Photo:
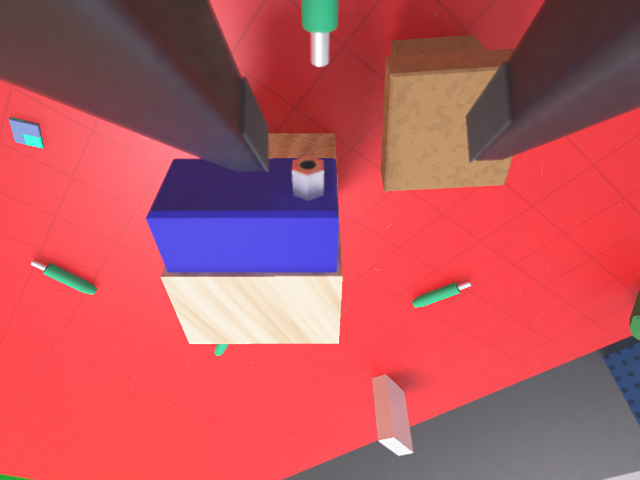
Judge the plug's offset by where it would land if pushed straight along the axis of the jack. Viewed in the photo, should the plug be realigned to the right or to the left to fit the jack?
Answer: Left
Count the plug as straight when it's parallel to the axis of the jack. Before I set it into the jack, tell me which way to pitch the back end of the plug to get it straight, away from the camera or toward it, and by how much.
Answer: Away from the camera by 7°
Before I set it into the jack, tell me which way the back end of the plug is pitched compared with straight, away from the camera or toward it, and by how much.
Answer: Toward the camera by 7°
